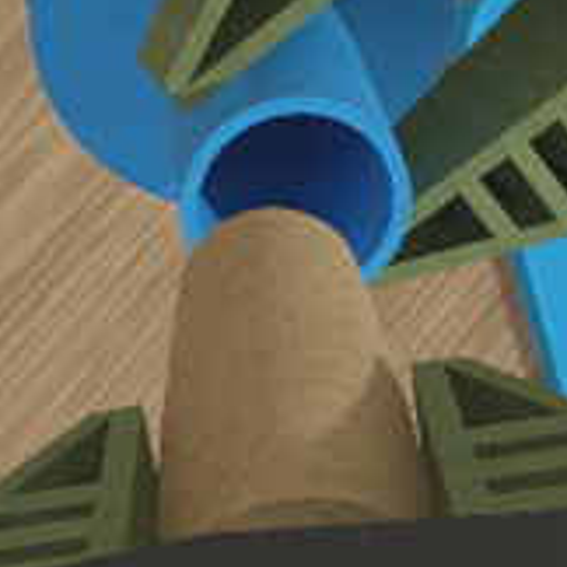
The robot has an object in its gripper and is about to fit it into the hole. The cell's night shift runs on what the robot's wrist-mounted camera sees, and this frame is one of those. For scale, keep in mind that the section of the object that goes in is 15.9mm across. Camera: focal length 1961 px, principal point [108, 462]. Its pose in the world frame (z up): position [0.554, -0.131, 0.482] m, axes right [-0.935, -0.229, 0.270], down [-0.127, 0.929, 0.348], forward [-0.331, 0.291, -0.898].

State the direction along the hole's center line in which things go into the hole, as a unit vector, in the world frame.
[-0.20, -0.21, -0.96]

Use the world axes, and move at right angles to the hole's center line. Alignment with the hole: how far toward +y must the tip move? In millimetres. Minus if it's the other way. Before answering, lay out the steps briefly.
Move to the right ≈ 3.5 mm, along [-0.83, -0.48, 0.28]
Move away from the viewer ≈ 3.1 mm, along [-0.52, 0.85, -0.09]
y: 3.5 × -0.48 + 3.1 × 0.85 = 1.0 mm
Answer: 1.0

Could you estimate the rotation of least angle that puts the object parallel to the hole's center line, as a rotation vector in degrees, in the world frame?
[1, -3, 0]

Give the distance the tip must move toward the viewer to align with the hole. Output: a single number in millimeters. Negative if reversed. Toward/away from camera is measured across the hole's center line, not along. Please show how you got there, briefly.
Tip at [269, 292], hole at [295, 206]
Gap along the axis ≈ 20.5 mm
Pushed straight in, it lands at [245, 184]
Its miss has a component of 34.6 px toward the viewer
Scale that way ≈ 11.25 px/mm
Offset = 34.6 / 11.25 = 3.1 mm
Answer: -3.1

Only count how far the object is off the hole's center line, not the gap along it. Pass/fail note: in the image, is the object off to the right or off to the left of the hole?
Off to the left

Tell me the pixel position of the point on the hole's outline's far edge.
[316, 292]

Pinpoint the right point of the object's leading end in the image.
[359, 271]

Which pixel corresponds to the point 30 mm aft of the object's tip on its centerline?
[293, 512]

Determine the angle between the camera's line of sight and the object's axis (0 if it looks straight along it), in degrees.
26°

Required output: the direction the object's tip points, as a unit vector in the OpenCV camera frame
[0.02, -0.51, 0.86]

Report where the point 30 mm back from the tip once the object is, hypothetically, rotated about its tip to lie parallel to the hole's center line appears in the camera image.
[318, 511]

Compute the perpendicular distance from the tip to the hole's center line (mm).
4.7 mm
